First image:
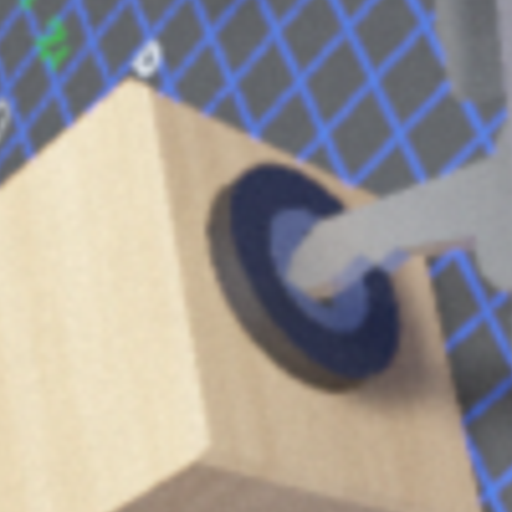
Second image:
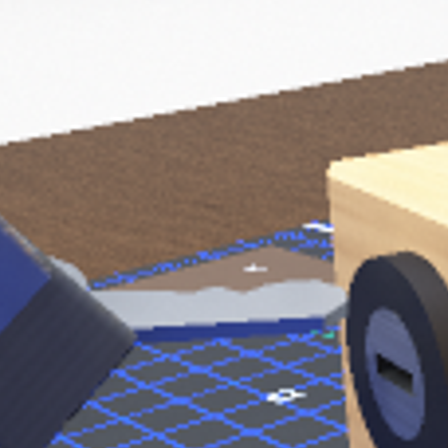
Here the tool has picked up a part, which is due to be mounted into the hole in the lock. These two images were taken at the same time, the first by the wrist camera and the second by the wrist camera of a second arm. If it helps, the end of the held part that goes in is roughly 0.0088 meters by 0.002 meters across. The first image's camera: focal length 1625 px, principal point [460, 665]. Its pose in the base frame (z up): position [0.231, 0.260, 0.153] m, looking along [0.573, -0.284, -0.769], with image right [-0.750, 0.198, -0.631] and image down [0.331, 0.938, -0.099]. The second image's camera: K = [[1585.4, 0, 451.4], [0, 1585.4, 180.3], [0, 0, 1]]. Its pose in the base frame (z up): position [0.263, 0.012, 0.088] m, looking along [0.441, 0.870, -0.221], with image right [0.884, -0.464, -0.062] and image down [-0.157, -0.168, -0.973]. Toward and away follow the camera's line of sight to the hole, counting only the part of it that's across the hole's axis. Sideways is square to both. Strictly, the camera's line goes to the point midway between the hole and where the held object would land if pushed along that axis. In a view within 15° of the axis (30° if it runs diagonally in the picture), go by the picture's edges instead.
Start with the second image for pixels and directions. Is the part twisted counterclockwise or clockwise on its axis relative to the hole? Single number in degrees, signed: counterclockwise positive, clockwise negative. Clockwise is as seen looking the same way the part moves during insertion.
-14.9
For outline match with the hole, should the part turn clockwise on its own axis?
No
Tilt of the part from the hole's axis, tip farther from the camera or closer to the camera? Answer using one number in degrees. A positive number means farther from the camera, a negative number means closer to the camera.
-13.4
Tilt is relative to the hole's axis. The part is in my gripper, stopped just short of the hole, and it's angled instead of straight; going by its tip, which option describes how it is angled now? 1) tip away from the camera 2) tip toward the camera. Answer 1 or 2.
2
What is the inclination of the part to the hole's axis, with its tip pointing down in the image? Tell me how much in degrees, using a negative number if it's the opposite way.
8.6
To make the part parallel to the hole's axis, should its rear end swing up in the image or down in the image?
Down
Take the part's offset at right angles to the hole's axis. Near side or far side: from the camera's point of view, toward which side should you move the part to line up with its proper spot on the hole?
Near side
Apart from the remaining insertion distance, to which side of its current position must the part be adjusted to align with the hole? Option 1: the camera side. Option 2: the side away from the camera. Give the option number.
1
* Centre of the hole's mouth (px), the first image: [319, 270]
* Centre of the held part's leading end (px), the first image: [296, 271]
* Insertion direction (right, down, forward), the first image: [-0.75, 0.33, 0.57]
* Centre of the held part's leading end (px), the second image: [345, 302]
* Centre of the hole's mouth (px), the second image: [394, 373]
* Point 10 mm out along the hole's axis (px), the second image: [311, 393]
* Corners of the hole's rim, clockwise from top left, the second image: [375, 351], [412, 374], [414, 397], [377, 373]
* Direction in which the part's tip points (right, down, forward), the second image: [0.98, -0.04, 0.21]
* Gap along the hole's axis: 3.2 mm
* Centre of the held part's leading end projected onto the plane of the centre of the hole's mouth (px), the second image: [372, 296]
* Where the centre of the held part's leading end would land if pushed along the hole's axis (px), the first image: [275, 286]
